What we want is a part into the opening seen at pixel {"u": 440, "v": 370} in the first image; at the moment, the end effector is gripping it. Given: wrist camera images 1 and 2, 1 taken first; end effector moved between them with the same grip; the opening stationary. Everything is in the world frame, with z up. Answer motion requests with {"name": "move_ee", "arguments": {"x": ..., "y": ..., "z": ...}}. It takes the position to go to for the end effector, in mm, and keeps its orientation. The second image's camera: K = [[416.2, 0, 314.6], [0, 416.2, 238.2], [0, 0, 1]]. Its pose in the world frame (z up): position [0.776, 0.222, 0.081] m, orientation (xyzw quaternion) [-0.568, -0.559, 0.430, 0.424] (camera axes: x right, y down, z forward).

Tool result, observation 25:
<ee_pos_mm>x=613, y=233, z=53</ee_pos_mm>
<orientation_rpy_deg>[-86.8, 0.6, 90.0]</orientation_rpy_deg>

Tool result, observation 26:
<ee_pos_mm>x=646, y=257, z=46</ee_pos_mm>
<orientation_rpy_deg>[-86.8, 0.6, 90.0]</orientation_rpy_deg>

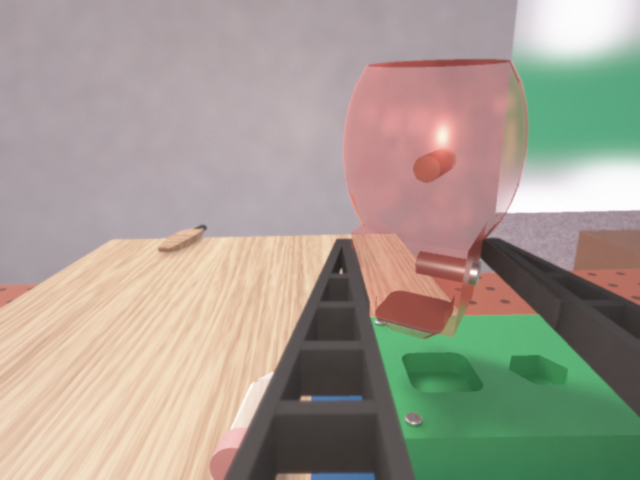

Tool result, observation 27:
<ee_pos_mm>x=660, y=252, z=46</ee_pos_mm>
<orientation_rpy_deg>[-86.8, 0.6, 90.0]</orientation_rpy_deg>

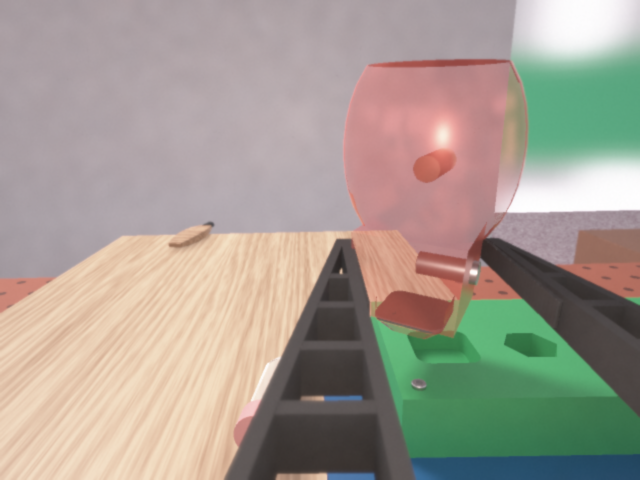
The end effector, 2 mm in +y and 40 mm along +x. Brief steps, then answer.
Now at x=660, y=252, z=46
Move by x=40, y=2, z=0
x: 660 + 40 = 700
y: 252 + 2 = 254
z: 46 + 0 = 46
Answer: {"name": "move_ee", "arguments": {"x": 700, "y": 254, "z": 46}}
